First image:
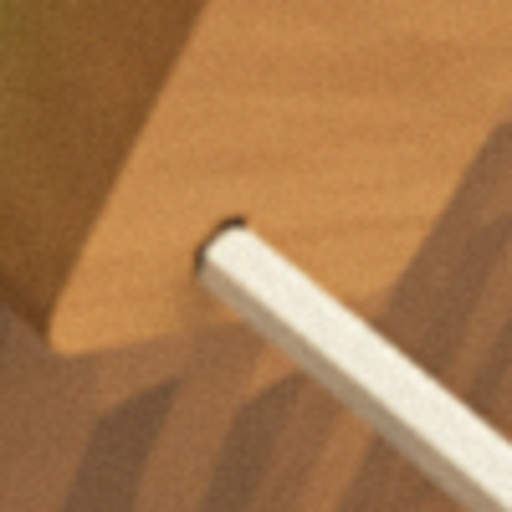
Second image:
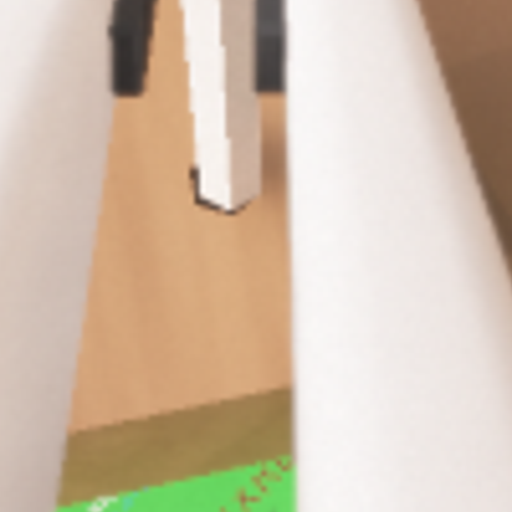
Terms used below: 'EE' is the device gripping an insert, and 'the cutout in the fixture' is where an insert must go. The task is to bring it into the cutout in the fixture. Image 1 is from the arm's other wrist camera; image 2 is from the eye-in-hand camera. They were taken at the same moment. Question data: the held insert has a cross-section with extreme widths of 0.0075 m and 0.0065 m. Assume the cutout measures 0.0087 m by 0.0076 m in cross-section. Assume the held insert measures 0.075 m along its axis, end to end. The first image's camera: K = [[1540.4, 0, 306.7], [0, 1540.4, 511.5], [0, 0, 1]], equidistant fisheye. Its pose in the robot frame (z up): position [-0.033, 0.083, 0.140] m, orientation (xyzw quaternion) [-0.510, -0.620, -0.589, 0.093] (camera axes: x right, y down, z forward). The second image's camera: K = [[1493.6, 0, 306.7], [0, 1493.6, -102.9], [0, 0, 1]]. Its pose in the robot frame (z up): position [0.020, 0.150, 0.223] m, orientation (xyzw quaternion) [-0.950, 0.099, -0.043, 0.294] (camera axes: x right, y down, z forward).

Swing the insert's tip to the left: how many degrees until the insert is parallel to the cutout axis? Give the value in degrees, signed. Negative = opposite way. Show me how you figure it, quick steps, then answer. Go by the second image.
Tip at (231, 178)
30 mm back along its center line: (224, 48)
If it were straight, that would be at (225, 46)
The difference has a component of 1.1 px to the left
At about 10.71 px/mm, that's 1.1 / 10.71 = 0.1 mm
Its back end leans asin(0.1 / 30) = 0° that way
Answer: 0
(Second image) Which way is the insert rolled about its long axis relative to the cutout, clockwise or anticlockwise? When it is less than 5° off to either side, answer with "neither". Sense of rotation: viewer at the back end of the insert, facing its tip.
Clockwise
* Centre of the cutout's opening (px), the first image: (220, 245)
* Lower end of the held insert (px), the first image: (223, 256)
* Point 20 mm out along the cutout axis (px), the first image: (357, 358)
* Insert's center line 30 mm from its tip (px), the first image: (434, 431)
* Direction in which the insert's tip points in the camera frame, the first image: [-0.71, -0.63, 0.30]
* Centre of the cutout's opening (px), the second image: (225, 180)
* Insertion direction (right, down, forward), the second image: [-0.02, 0.57, 0.82]
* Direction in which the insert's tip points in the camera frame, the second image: [-0.02, 0.56, 0.83]
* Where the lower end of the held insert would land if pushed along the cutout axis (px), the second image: (231, 183)
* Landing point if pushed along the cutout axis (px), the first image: (215, 249)
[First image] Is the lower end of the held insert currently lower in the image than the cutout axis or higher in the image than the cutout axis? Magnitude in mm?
Lower, 0.7 mm
